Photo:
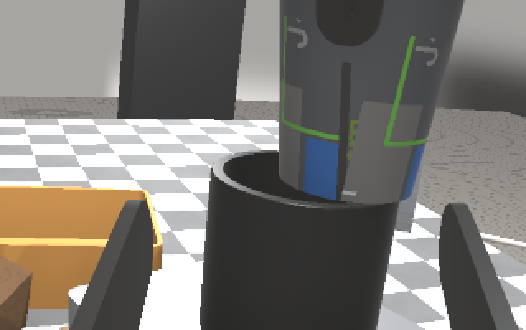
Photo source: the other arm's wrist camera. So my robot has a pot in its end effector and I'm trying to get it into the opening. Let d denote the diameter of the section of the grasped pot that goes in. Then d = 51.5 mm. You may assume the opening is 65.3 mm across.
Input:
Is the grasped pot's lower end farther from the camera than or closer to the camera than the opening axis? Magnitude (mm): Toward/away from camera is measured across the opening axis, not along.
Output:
Hard to tell from this view: somewhere between 9 mm closer and 2 mm farther. A closer look or another angle would help.

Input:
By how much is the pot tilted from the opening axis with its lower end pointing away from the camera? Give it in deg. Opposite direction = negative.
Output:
0.0

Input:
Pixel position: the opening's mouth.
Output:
(306, 175)

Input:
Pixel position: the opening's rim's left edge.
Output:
(224, 164)

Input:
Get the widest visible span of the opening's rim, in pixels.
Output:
168 px

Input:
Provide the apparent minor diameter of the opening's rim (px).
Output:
46 px

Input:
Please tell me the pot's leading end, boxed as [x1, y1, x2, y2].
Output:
[279, 162, 411, 203]

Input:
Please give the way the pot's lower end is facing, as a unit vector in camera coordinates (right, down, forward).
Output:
[-0.12, 0.95, 0.29]

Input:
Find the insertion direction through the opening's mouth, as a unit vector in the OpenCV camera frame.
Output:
[-0.12, 0.95, 0.29]

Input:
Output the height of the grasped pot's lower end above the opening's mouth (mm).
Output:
1 mm

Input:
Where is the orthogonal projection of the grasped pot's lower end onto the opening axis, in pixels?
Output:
(306, 174)

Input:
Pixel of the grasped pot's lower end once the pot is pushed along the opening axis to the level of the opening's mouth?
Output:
(345, 182)

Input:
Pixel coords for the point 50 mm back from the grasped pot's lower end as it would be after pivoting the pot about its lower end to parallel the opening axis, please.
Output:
(363, 51)
